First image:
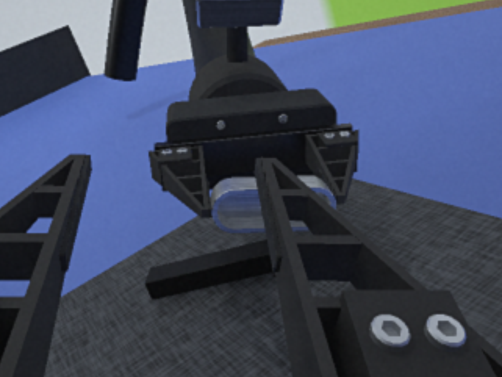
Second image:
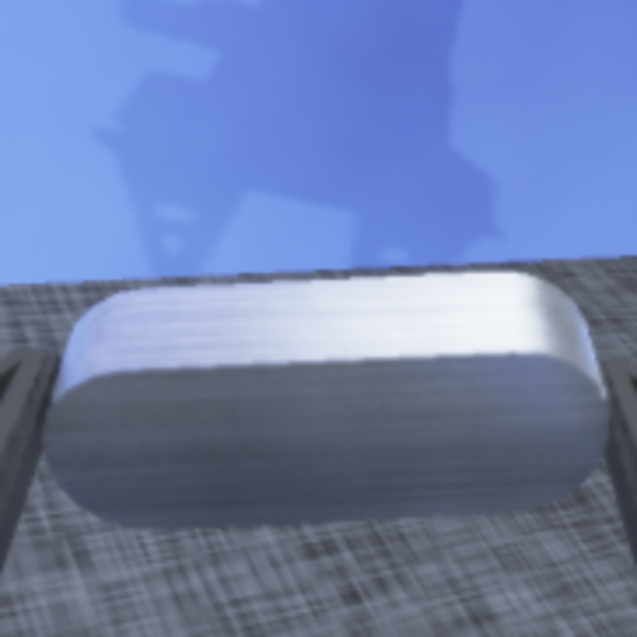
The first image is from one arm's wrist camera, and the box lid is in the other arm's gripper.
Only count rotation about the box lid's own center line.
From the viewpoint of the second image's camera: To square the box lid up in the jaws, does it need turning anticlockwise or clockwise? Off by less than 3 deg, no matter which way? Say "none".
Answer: clockwise
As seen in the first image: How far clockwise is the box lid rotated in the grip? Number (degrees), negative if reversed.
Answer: 4.7
